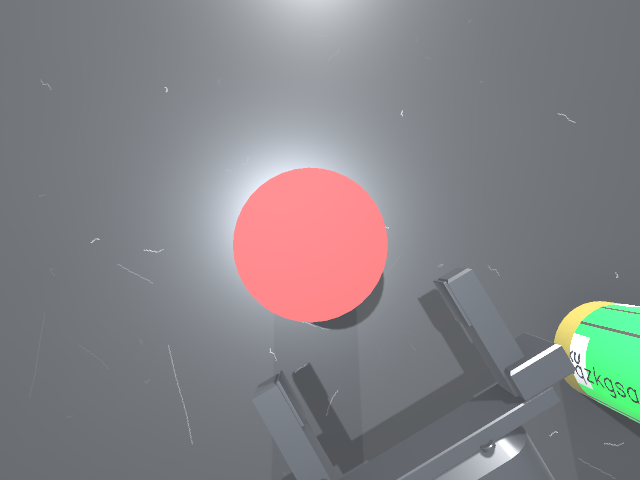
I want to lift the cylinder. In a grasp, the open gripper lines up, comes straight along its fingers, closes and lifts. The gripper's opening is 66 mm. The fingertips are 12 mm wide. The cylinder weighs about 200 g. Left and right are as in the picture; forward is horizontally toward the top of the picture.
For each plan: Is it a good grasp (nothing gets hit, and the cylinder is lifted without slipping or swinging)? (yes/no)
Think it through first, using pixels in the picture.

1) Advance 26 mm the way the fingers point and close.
Open fingertips: [244, 312] and [401, 220]
Their height above the table: 98 mm
Way in: clear.
The fingers overlap it by 16 mm from their tips.
Width at the pads: 45 mm
Once gripped, the pads press on it about 25° from head-on.
Weight: about 200 g
Center of mass: [313, 248]
The pads can hold that.
Answer: yes
